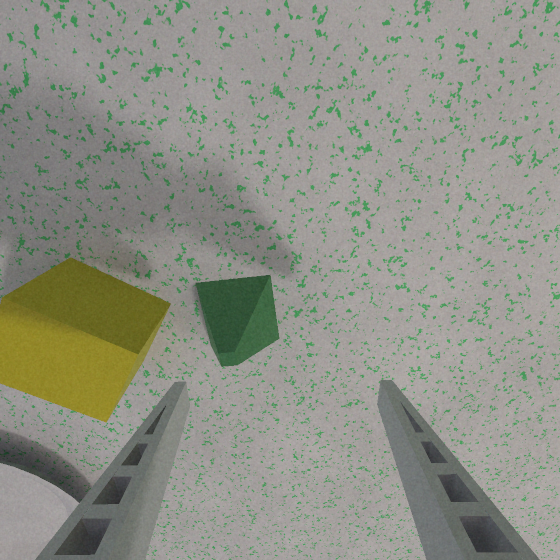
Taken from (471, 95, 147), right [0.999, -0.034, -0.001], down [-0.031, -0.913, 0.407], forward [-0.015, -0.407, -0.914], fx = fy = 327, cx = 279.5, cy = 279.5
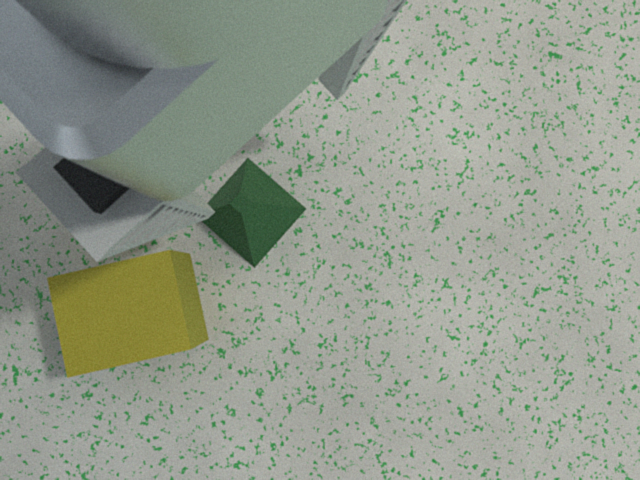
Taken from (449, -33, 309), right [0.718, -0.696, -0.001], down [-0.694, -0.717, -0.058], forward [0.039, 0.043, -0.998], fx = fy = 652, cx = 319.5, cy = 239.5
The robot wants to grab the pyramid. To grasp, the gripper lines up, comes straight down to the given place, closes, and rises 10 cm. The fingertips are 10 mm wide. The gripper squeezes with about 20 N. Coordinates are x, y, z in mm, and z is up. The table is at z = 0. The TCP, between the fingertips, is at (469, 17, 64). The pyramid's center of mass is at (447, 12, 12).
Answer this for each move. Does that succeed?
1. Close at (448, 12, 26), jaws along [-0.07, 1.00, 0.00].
Yes.
